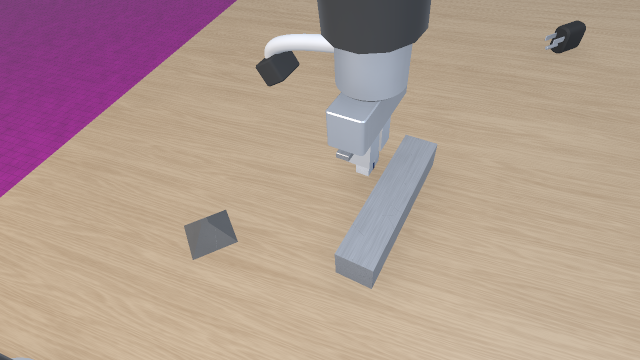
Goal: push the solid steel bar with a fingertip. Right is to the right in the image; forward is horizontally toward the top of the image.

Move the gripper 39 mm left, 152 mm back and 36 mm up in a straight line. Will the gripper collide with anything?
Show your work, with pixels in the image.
Path of the gripper's tip: (367, 167) to (331, 288)
Height above the table: 4 mm to 40 mm
After 74 mm, a finger hits the solid steel bar at (360, 215).
Answer: Yes
